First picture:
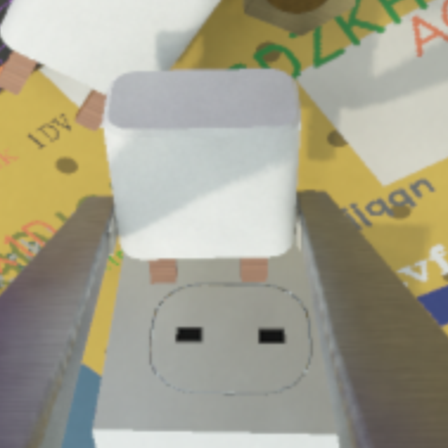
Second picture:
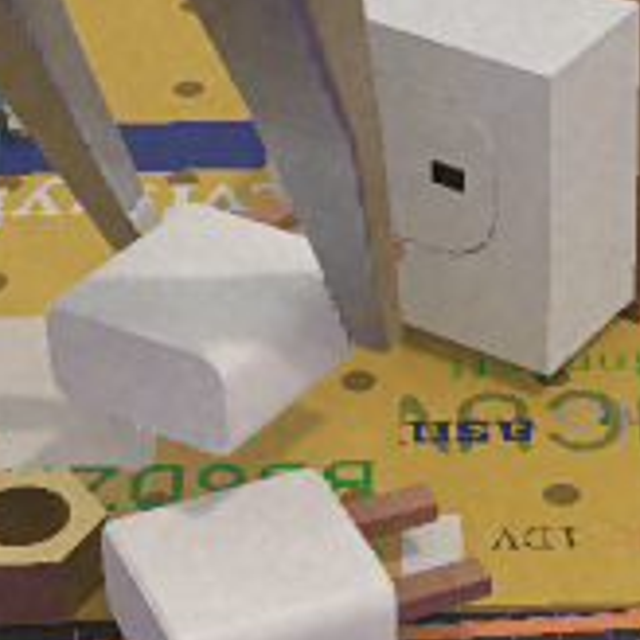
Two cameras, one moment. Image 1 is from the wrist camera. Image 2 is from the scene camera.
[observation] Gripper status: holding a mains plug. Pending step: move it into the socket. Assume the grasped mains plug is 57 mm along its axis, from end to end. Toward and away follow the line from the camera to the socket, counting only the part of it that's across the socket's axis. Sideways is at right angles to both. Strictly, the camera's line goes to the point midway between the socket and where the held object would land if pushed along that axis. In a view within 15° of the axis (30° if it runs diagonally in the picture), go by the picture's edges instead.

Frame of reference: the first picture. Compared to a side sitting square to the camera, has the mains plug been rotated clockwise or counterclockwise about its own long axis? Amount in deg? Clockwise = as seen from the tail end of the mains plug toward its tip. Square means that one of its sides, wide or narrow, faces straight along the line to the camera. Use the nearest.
clockwise, 1.9°

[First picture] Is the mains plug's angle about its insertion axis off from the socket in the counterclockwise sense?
Yes.

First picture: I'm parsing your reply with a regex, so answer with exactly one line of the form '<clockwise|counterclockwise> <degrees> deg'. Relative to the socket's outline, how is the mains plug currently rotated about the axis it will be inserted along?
counterclockwise 2.8 deg

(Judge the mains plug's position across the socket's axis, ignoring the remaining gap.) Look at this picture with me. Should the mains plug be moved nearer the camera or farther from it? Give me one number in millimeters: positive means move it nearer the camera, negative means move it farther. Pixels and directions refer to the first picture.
-1.2 mm

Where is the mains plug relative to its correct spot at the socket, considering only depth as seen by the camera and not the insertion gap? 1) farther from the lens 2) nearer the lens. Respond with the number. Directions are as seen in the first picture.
2

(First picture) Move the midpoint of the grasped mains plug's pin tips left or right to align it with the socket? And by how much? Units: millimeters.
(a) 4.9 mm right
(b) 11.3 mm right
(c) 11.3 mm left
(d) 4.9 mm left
a

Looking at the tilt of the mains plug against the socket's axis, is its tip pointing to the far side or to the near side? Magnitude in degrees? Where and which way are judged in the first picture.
far side, 1.1°

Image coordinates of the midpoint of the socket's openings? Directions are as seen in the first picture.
[230, 335]

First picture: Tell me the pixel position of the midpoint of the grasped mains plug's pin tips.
[209, 277]

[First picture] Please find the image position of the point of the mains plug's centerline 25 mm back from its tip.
[206, 207]

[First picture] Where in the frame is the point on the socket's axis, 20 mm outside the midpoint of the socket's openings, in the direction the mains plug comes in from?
[229, 287]

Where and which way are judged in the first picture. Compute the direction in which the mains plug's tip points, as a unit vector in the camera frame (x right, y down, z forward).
[0.01, 0.78, 0.62]

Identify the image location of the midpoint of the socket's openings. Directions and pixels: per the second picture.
[397, 159]

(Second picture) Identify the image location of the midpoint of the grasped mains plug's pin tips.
[337, 225]

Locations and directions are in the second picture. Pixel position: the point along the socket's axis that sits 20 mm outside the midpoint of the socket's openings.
[333, 209]

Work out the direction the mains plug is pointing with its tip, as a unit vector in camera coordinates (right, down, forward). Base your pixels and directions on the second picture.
[0.59, -0.46, 0.67]

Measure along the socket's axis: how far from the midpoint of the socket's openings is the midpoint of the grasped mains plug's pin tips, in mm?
25.5 mm

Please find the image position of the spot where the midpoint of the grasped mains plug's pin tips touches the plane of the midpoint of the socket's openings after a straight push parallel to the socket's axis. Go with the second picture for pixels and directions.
[419, 159]

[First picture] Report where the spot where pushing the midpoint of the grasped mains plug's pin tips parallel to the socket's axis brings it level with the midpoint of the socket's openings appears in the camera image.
[212, 339]
